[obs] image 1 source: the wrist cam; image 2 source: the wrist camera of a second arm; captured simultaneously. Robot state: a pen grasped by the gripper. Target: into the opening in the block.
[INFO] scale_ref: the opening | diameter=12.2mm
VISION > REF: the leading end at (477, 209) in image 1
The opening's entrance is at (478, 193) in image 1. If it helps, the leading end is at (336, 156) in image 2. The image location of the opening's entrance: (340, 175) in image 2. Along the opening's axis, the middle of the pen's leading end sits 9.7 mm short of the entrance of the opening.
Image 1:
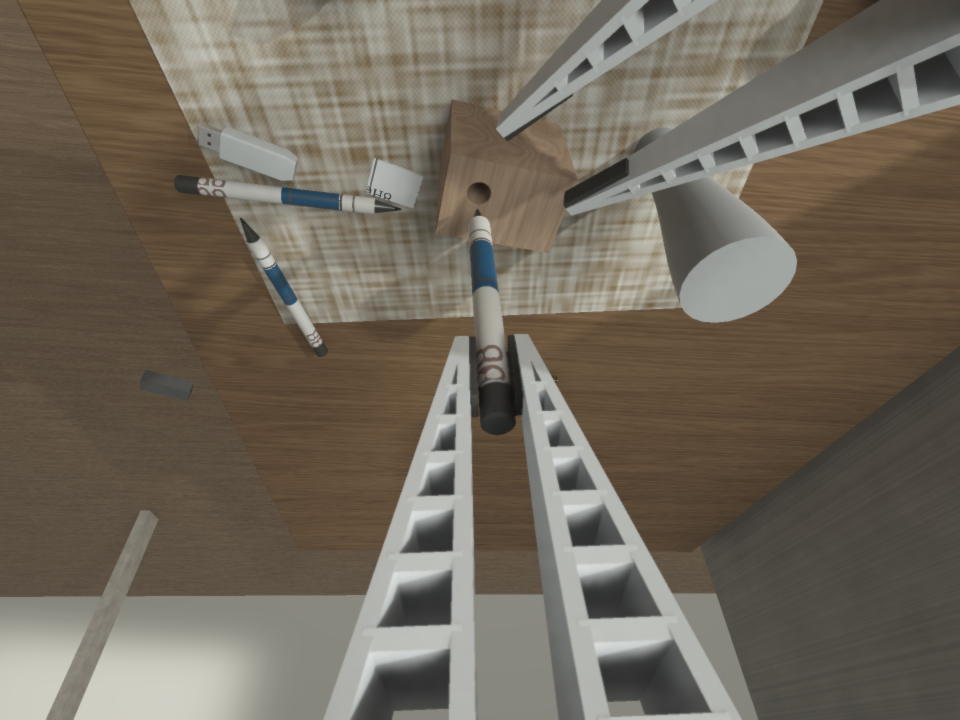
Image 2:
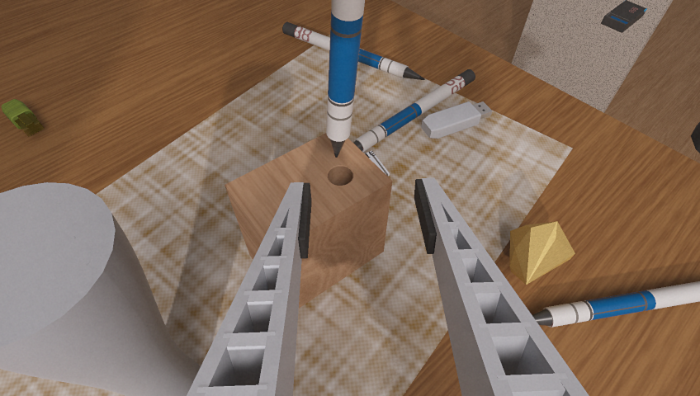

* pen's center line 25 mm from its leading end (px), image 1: (479, 234)

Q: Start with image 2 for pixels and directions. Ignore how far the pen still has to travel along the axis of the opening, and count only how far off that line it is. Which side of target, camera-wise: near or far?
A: Far.

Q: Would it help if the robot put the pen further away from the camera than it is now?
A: No
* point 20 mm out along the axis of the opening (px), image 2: (339, 145)
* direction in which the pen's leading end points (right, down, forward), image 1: [-0.05, -0.68, 0.73]
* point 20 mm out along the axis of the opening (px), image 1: (480, 215)
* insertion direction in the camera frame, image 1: [-0.03, -0.76, 0.65]

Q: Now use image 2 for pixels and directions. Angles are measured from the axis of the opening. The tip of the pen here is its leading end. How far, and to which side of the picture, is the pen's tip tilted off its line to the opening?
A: 3.9° to the left

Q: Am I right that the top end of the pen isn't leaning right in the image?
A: No
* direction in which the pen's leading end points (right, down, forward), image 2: [-0.08, 0.53, 0.84]
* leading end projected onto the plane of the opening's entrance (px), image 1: (476, 199)
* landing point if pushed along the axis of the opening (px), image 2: (336, 170)

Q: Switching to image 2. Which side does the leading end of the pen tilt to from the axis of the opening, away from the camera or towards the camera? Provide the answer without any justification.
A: away

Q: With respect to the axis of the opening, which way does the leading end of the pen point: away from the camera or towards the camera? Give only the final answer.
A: away
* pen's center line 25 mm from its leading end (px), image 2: (339, 119)

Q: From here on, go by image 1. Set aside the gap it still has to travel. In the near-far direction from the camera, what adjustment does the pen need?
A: Move it nearer the camera.

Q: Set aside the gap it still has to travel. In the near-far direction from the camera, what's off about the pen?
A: It's too far from the camera.
